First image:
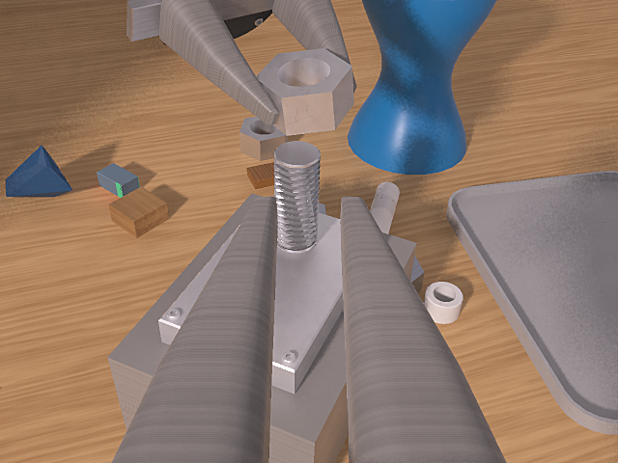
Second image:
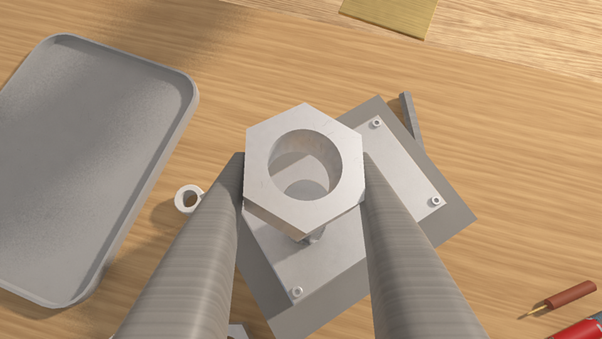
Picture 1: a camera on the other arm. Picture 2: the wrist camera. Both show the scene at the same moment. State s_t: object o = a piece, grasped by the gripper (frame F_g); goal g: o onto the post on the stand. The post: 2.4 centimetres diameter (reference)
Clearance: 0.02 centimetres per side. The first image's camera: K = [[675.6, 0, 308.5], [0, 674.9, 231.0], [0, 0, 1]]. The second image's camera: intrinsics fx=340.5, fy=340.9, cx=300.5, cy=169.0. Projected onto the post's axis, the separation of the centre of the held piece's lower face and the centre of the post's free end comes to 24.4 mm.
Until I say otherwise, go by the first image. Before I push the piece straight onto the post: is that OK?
No. Swing the piece's back end 7 degrees to the right and 4 degrees away from the viewer, pivoting on its bottom. Shift the piece 4.6 mm to the left. Then push it straight on.
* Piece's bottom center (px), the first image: (307, 109)
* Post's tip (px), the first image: (297, 152)
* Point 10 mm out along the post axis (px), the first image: (297, 135)
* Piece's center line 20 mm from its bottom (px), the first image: (303, 72)
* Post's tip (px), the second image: (306, 203)
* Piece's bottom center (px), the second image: (297, 181)
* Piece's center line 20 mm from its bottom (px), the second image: (305, 164)
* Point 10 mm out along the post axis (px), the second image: (306, 198)
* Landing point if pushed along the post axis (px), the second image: (297, 198)
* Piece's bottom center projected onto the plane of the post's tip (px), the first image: (306, 153)
